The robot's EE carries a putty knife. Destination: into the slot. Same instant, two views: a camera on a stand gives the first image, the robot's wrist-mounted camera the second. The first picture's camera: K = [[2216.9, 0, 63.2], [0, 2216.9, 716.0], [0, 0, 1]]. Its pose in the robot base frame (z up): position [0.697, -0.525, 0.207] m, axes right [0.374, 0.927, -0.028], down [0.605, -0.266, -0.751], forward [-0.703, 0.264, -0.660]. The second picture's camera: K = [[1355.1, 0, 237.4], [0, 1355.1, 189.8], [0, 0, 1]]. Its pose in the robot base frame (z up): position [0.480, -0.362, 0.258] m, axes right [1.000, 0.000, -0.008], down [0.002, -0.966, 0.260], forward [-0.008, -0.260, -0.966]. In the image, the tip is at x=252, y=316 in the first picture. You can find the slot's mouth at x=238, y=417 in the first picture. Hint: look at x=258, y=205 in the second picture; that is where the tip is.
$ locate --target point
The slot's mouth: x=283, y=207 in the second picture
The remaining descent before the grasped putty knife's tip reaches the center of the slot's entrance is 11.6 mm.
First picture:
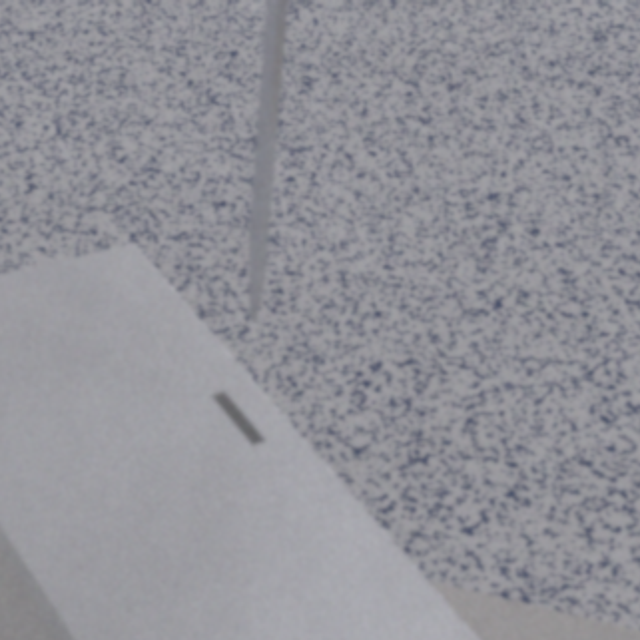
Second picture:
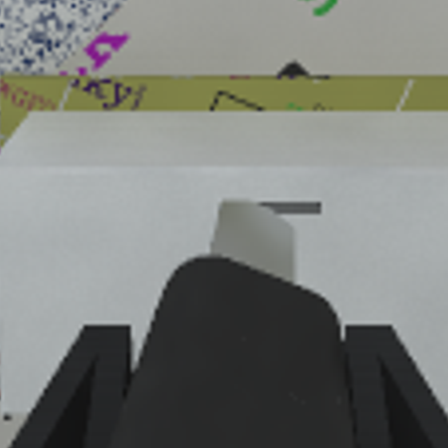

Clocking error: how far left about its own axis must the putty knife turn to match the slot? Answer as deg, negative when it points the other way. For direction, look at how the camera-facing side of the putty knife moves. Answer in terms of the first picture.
-21
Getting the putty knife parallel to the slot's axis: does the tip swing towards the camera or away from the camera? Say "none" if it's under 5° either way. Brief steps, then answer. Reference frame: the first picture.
Tip at x=252, y=316
30 mm back along its center line: x=270, y=85
If it were straight, that would be at x=259, y=90
The difference has a component of 6.1 px away from the camera
At about 3.87 px/mm, that's 6.1 / 3.87 = 1.6 mm
Its back end leans asin(1.6 / 30) = 3° that way, so its tip points towards the camera
Answer: none
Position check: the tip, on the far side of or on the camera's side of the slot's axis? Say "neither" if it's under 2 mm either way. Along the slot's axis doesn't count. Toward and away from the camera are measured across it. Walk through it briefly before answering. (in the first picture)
The first picture: tip at x=252, y=316, slot at x=238, y=417
The second picture: tip at x=258, y=205, slot at x=283, y=207
Let g be the gap along the axis, d the offset away from the first picture's camera, and s the offset to the right in the first picture
s ≈ 1.4 mm
In the first picture it looks 12.6 mm out along the axis: 0.83 g + 0.55 d = 12.6
In the second picture it looks -3.7 mm across the axis (right is positive): -0.85 d + 0.53 s = -3.7
Solving: g = 11.7 mm, d = 5.2 mm
Answer: far side
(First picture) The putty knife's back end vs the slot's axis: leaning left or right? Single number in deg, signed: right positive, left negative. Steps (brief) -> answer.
Tip at x=252, y=316
30 mm back along its center line: x=270, y=85
If it were straight, that would be at x=259, y=90
The difference has a component of 10.8 px right
At about 8.66 px/mm, that's 10.8 / 8.66 = 1.2 mm
Its back end leans asin(1.2 / 30) = 2° that way, so its tip points left
Answer: 2
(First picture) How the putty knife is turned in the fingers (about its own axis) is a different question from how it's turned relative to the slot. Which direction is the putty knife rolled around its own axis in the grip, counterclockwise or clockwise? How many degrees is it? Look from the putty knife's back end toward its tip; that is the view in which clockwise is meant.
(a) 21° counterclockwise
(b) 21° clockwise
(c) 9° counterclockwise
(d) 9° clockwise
b
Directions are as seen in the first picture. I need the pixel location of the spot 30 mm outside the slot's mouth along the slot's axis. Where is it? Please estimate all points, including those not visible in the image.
x=244, y=203
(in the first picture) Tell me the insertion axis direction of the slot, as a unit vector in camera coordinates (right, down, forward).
[0.03, 0.75, 0.66]
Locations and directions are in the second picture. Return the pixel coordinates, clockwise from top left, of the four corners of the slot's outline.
x=244, y=201, x=321, y=201, x=321, y=213, x=244, y=213
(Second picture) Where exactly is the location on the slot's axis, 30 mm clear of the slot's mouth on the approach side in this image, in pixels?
x=288, y=266
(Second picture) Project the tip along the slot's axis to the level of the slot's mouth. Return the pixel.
x=257, y=185
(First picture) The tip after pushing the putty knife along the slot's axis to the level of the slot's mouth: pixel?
x=249, y=395
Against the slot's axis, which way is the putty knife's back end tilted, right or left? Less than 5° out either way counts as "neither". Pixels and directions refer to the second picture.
neither
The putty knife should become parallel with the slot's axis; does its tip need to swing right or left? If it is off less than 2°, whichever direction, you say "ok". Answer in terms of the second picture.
ok
